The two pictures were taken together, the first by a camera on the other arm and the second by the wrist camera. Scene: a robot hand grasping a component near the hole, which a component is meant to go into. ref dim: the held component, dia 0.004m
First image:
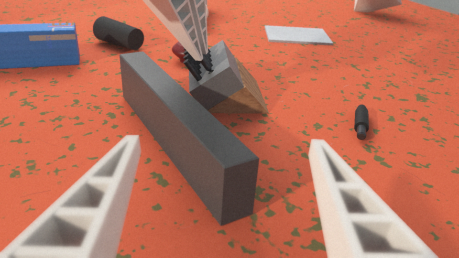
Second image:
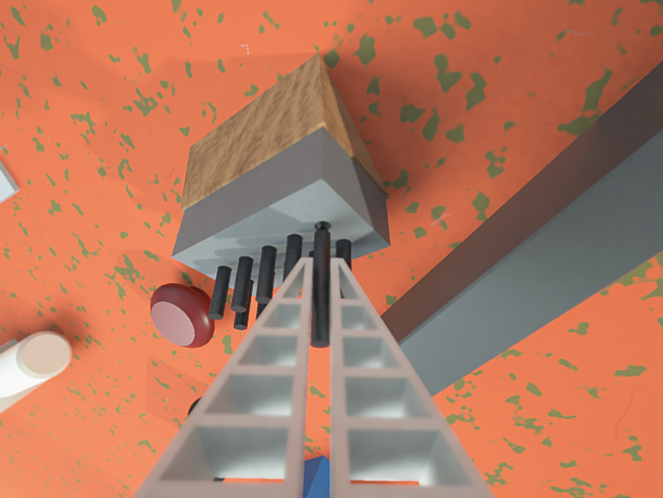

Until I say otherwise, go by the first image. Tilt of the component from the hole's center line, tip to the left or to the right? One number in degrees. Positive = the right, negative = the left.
0
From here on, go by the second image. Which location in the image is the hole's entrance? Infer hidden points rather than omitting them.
(322, 226)
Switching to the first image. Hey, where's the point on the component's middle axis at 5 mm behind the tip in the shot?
(206, 65)
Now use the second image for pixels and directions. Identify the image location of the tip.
(322, 226)
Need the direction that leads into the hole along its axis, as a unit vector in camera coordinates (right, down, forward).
[0.01, -0.83, 0.56]
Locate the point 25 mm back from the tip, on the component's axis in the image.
(320, 321)
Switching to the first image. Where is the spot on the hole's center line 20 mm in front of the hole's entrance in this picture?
(193, 47)
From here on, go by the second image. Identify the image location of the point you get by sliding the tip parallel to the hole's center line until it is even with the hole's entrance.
(322, 226)
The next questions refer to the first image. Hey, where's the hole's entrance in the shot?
(211, 71)
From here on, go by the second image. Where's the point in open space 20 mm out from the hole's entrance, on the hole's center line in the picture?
(321, 299)
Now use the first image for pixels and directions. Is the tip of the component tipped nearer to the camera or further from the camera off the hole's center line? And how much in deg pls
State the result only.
0°
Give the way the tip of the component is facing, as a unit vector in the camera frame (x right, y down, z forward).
[0.53, 0.70, 0.48]
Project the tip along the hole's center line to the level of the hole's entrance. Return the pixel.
(211, 71)
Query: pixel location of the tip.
(211, 71)
